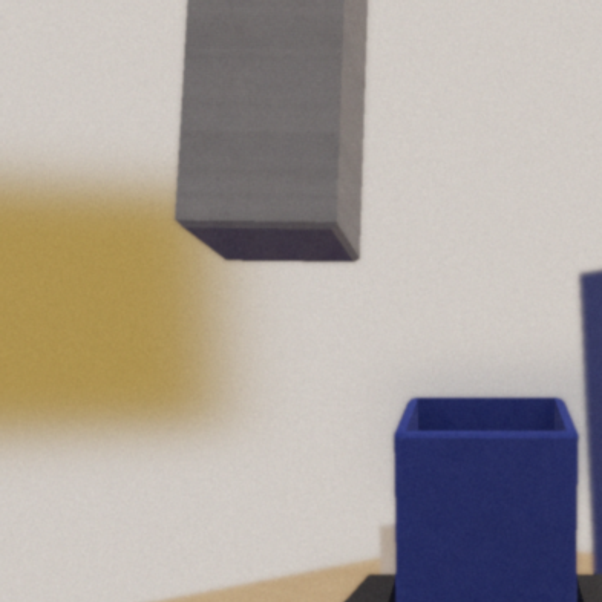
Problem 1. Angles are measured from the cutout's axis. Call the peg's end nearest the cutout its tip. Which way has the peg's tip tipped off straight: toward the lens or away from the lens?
Toward the lens, by 16°.
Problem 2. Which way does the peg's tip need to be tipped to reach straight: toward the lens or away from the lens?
Away from the lens, by 16°.
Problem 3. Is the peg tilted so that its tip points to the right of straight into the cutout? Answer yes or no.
no
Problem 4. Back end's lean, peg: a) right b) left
a
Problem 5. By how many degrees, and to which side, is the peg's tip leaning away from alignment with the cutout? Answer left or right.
3 degrees, left
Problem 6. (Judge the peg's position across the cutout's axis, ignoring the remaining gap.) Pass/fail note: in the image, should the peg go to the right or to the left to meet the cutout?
To the right
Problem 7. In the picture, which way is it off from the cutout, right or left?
left
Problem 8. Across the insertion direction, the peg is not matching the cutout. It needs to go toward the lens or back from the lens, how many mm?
Toward the lens, 3.1 mm.
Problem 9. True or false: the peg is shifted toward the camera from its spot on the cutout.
False
